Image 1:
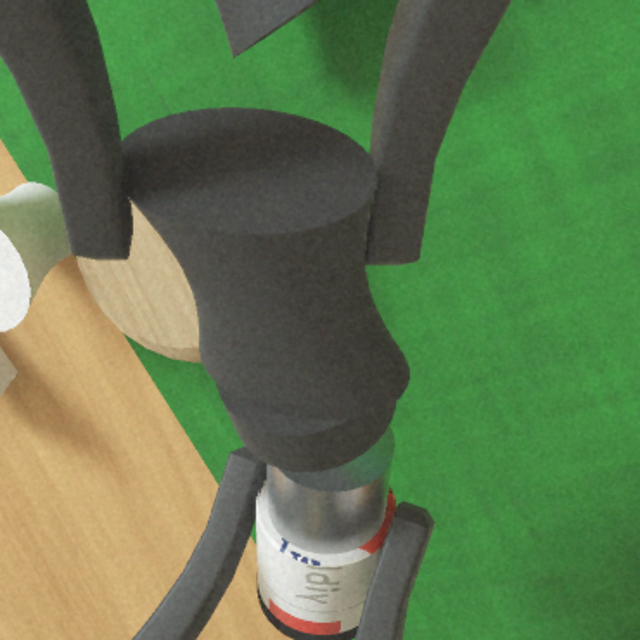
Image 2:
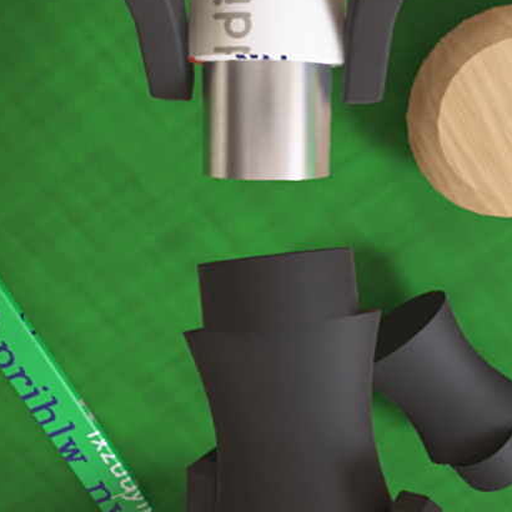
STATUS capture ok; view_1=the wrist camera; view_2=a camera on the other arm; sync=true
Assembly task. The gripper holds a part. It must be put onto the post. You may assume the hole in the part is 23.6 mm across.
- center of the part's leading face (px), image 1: (314, 399)
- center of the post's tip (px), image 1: (331, 440)
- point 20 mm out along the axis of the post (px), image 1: (336, 363)
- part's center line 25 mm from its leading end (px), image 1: (284, 307)
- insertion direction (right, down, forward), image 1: [-0.02, 0.66, 0.75]
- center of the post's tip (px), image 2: (266, 173)
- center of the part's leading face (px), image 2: (274, 255)
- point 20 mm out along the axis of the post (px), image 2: (265, 279)
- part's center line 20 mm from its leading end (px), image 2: (287, 366)
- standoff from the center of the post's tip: 14.4 mm
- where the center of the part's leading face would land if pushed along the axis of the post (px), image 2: (275, 176)
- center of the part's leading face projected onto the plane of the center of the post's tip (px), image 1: (311, 453)
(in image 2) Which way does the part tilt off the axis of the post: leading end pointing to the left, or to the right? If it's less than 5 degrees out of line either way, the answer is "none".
left
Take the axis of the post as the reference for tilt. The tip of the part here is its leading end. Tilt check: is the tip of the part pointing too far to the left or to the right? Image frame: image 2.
left
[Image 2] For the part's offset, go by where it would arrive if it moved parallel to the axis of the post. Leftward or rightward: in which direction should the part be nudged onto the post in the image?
Leftward
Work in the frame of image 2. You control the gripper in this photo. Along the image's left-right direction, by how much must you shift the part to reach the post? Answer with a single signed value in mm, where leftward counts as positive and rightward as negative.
+1.7 mm
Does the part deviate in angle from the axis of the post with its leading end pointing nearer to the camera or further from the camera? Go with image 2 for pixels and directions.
further
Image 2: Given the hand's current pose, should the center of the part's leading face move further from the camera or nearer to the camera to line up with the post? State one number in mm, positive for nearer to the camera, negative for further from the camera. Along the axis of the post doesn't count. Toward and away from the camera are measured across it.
-4.4
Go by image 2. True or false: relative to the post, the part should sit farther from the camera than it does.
True
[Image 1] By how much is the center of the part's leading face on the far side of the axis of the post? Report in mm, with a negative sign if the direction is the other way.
-3.4
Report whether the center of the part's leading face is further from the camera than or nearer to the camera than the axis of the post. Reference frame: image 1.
nearer
